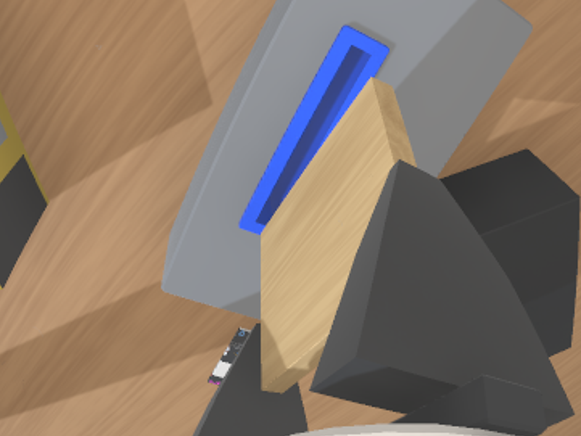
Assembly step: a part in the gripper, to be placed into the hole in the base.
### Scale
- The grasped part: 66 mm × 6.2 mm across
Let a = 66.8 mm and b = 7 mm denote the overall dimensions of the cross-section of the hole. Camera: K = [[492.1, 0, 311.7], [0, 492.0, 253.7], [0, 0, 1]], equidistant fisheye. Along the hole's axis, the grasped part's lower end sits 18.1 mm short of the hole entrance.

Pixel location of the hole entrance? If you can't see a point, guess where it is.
(309, 142)
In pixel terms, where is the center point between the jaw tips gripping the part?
(328, 266)
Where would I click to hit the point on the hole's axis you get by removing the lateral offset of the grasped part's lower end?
(318, 167)
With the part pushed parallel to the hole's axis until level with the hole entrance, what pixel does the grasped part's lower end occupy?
(309, 142)
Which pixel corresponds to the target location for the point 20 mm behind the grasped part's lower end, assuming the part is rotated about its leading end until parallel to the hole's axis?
(329, 204)
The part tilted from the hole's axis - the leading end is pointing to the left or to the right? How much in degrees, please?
Right, 9°
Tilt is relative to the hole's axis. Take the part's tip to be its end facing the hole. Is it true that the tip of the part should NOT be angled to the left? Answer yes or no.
no
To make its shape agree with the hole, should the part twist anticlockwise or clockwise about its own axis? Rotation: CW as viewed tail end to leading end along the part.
Clockwise
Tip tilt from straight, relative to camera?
15° toward the camera.
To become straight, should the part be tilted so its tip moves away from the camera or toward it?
It should be tilted so its tip moves away from the camera.
